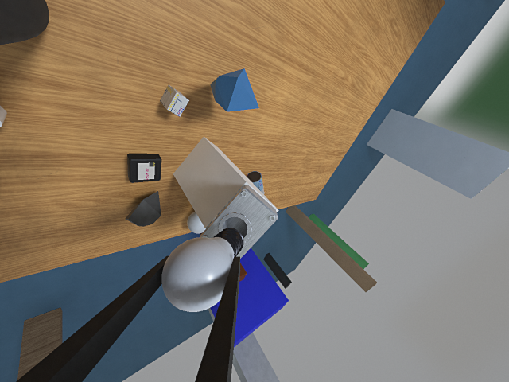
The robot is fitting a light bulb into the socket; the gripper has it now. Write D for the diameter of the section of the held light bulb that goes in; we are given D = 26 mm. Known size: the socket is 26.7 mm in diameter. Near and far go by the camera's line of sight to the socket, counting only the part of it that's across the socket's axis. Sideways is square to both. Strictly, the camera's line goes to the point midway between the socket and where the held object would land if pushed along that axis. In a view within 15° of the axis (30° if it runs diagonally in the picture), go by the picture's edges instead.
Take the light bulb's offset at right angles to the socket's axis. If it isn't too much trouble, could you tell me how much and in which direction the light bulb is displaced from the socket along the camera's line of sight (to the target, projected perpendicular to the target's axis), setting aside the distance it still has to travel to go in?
2.9 mm away from the camera
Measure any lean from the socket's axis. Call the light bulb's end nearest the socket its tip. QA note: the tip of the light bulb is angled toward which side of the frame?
Right
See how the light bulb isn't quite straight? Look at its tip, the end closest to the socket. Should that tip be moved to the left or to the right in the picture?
Left
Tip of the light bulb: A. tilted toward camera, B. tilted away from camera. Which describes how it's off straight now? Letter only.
A
